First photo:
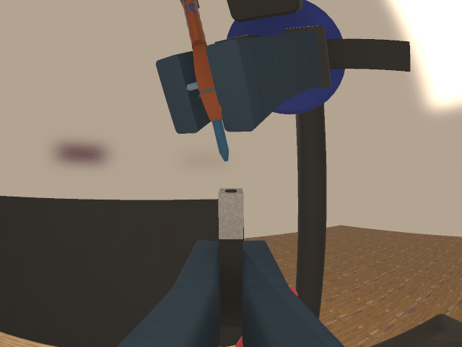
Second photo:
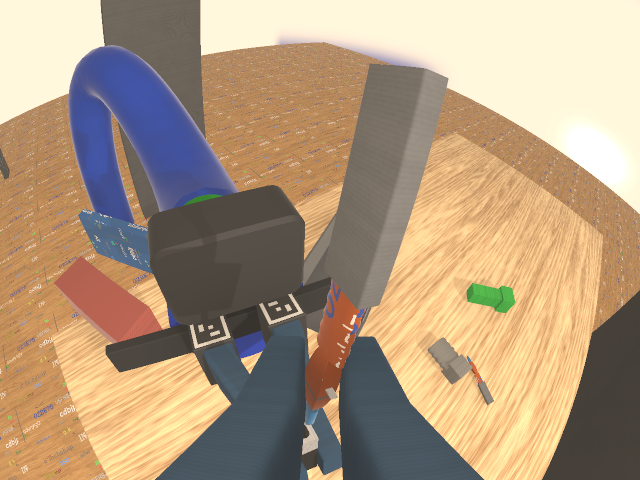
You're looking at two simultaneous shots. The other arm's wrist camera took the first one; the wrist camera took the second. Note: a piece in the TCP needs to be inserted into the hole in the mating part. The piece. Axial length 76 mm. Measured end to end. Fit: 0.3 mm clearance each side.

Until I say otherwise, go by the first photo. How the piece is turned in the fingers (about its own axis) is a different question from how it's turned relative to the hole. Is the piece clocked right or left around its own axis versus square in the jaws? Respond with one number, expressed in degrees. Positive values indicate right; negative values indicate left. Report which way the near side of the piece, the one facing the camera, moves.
27
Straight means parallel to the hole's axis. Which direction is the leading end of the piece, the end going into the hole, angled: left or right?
right
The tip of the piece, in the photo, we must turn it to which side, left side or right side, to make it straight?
left
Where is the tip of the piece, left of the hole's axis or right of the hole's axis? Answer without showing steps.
left
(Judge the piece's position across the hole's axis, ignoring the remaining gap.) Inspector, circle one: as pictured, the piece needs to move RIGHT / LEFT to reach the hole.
Right
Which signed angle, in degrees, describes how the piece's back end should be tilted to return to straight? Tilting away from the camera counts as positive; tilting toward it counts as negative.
+4°
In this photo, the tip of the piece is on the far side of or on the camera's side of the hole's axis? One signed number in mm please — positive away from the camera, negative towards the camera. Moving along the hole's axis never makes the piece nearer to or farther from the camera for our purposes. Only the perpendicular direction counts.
0.4
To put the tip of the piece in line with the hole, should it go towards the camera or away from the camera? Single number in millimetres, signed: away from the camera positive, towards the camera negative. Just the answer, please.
-0.4
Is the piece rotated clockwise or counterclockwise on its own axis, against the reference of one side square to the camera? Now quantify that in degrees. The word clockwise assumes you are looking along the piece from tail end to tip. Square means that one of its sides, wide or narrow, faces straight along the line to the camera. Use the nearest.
Hard to tell from this view: probably between 20° clockwise and 8° counterclockwise. A closer look or another angle would help.
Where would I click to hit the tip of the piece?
(226, 160)
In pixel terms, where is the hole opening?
(231, 190)
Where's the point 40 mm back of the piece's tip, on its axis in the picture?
(191, 9)
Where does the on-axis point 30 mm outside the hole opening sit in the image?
(231, 65)
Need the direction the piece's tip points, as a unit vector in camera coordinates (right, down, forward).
[0.22, 0.96, 0.17]
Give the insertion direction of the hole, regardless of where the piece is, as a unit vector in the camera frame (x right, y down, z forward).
[0.00, 0.99, 0.10]
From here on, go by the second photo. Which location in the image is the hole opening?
(302, 431)
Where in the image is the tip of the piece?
(306, 422)
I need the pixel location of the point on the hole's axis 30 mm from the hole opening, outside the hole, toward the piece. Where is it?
(298, 382)
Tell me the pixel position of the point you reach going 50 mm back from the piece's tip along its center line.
(361, 248)
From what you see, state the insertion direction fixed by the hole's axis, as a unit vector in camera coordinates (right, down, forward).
[-0.02, 0.80, 0.60]
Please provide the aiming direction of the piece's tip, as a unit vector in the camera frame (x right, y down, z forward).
[-0.19, 0.87, 0.45]
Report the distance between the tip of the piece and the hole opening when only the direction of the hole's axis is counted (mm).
7.0 mm
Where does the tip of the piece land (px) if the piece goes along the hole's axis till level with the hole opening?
(307, 430)
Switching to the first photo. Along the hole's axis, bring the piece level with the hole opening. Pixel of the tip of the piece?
(226, 190)
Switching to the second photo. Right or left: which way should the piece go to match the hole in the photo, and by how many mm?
Left, 1.1 mm
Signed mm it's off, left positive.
-1.1 mm
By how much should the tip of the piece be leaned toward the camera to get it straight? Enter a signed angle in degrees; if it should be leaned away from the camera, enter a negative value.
-8°
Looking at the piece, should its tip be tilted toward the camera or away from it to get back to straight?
away
